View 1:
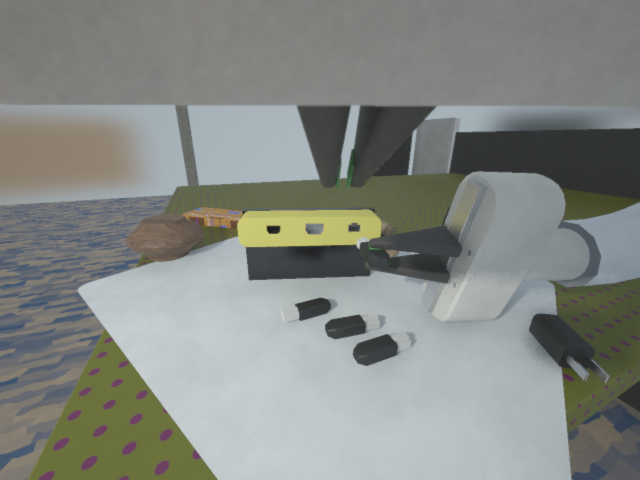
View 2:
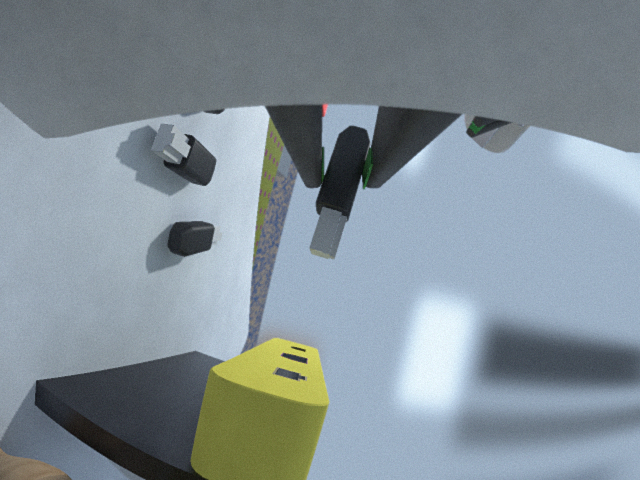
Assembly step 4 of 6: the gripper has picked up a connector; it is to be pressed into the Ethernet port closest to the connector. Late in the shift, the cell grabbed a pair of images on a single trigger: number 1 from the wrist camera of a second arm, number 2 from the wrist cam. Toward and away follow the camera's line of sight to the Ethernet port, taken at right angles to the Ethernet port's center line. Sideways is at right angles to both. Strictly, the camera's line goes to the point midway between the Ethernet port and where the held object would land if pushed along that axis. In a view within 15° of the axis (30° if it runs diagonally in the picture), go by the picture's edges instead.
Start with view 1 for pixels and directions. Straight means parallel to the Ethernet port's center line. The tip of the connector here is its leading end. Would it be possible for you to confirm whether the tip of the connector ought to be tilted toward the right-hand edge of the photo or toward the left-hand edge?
It ought to be tilted toward the right-hand edge.
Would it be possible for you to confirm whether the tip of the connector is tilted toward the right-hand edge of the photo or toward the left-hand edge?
It is tilted toward the left-hand edge.
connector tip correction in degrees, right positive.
5
